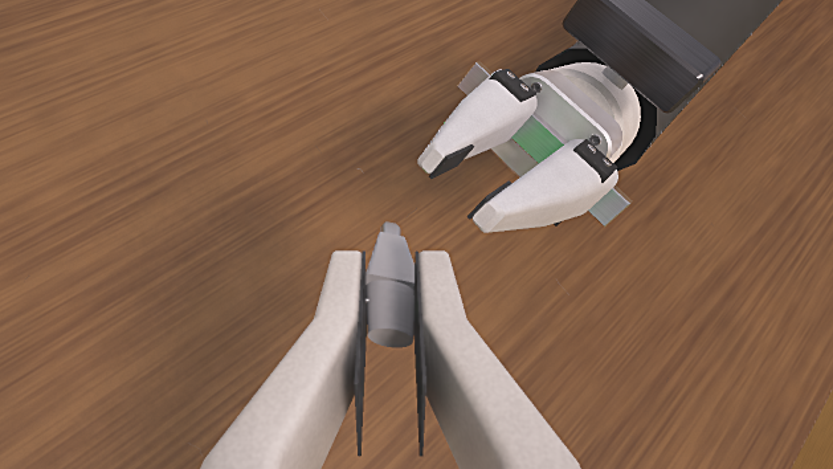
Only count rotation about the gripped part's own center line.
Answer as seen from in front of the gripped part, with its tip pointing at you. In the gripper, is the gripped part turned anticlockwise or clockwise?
Anticlockwise

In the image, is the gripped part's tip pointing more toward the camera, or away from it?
Away
